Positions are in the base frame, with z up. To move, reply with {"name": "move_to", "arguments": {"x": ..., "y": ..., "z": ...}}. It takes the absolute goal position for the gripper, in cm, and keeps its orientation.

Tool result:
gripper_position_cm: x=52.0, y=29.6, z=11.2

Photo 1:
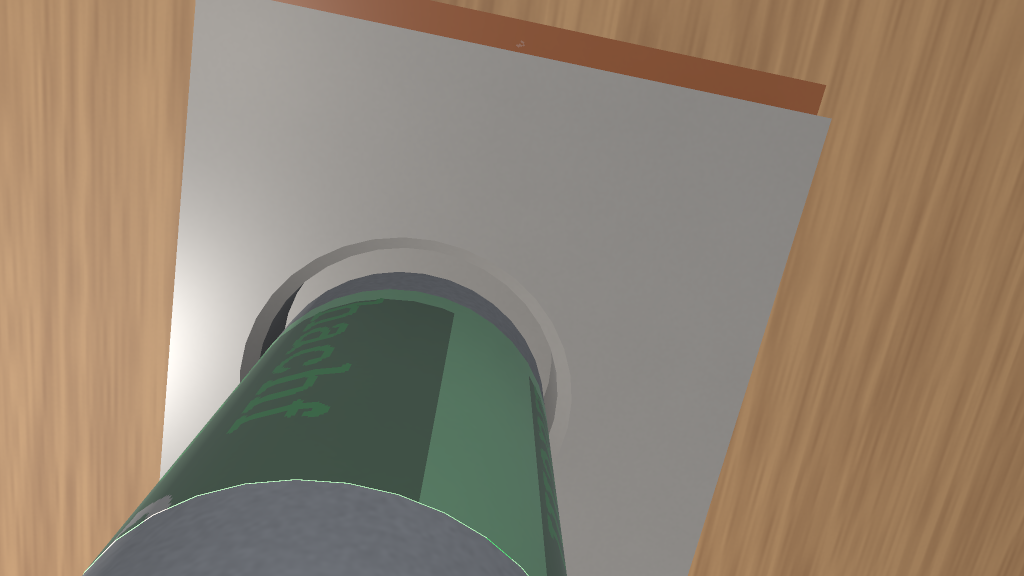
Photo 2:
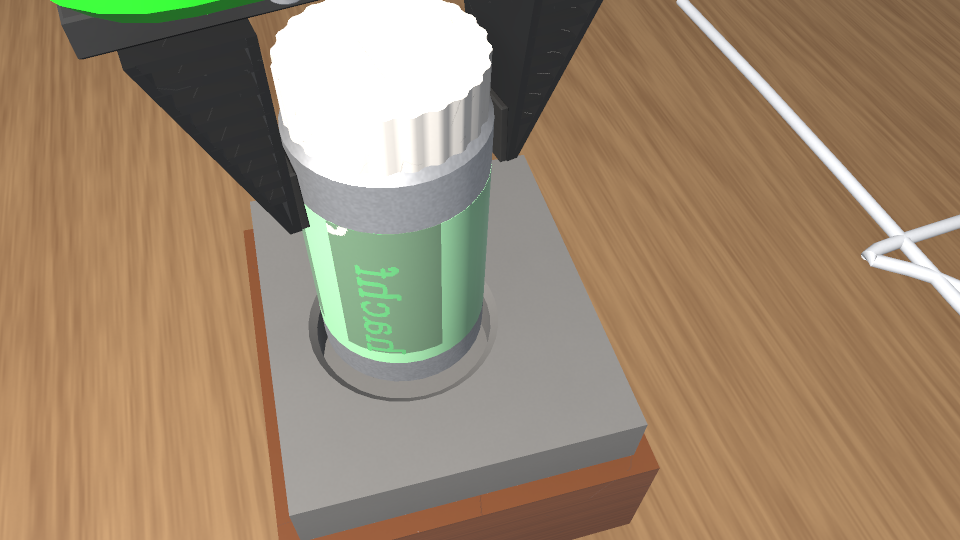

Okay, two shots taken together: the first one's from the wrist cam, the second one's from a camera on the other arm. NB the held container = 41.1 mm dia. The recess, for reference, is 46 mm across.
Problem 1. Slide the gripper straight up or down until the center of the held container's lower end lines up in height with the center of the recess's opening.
{"name": "move_to", "arguments": {"x": 52.0, "y": 29.6, "z": 11.2}}
